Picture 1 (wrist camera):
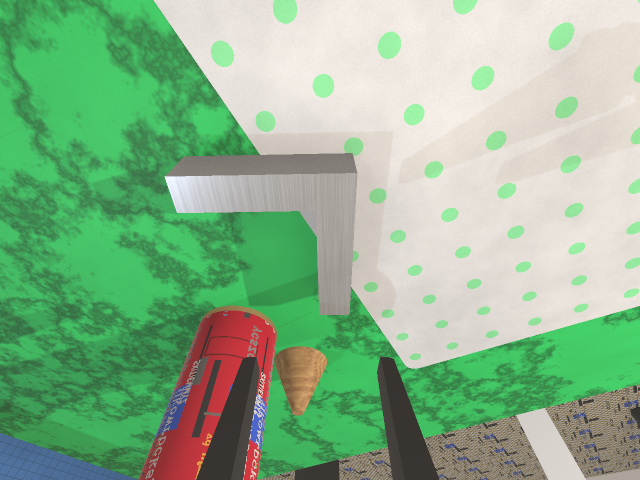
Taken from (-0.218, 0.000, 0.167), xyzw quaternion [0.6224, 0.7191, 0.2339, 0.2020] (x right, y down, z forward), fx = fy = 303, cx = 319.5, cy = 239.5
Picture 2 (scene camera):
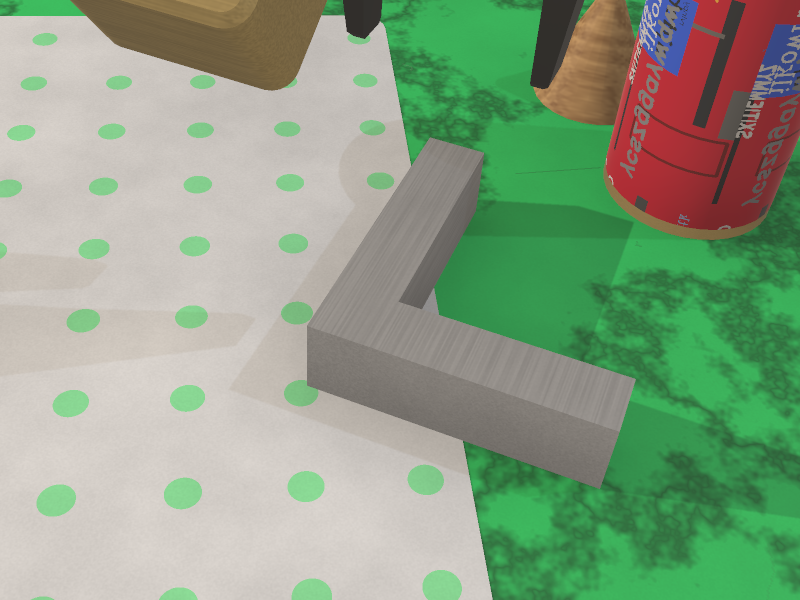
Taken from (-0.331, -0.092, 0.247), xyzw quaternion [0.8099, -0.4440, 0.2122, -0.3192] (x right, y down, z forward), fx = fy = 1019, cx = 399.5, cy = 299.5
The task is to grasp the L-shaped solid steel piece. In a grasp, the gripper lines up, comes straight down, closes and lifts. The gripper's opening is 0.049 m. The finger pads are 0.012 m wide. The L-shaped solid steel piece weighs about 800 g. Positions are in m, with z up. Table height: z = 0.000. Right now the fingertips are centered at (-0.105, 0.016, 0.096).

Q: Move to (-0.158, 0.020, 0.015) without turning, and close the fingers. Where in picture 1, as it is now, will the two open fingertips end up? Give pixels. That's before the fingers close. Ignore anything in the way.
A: (293, 165) and (386, 166)

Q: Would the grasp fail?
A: Yes.

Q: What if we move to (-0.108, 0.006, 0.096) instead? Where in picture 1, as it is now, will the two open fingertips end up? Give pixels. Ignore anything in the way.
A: (233, 357) and (356, 357)

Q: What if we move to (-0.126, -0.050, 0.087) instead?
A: (85, 295) and (217, 296)
